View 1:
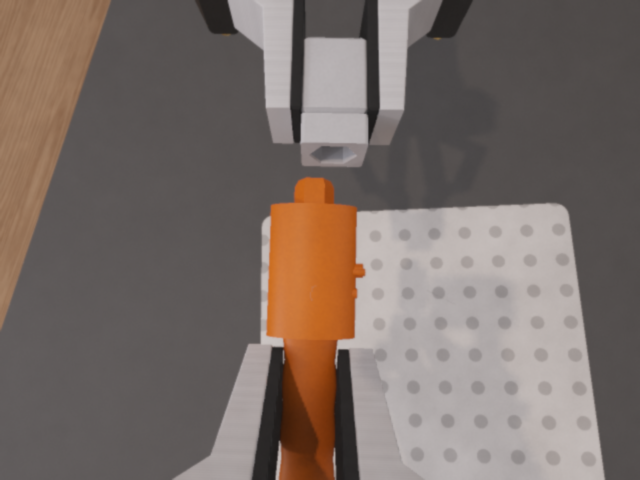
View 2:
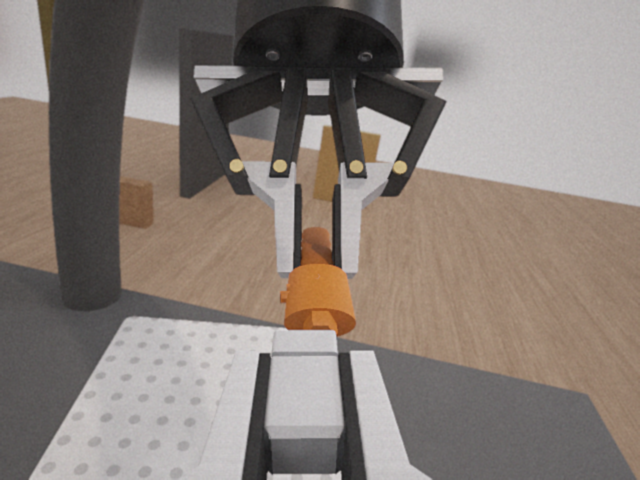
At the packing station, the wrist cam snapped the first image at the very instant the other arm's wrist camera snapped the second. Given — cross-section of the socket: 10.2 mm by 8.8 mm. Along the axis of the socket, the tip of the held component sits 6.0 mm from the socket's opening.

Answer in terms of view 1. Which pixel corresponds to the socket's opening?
[333, 155]

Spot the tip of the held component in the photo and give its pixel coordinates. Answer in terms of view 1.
[314, 181]

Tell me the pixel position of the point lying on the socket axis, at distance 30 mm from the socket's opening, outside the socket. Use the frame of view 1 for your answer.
[331, 289]

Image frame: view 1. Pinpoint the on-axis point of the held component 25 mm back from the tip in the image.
[311, 294]

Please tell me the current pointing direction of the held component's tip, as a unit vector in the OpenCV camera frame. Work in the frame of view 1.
[0.03, -0.99, 0.10]

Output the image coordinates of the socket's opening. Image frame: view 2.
[304, 351]

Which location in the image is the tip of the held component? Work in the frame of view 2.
[320, 336]

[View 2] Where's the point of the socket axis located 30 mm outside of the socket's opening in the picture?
[304, 281]

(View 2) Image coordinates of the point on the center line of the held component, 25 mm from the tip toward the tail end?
[318, 289]

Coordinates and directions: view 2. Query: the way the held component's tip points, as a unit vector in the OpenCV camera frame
[0.01, 0.34, -0.94]

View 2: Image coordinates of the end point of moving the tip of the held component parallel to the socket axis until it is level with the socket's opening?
[321, 353]

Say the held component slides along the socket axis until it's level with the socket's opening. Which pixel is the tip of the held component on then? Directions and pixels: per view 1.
[315, 156]

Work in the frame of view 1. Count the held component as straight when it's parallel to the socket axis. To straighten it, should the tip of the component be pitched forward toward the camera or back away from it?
The tip should be pitched back away from the camera.

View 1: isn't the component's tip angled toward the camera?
yes

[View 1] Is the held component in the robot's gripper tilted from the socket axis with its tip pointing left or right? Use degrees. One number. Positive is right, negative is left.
+1

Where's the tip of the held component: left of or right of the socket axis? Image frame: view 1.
Left

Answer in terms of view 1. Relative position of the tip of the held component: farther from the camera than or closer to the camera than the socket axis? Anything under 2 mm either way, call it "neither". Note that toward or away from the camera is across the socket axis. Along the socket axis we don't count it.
neither

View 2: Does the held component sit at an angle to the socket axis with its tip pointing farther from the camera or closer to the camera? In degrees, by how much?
7° closer

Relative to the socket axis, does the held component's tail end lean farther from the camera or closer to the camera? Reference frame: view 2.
Farther
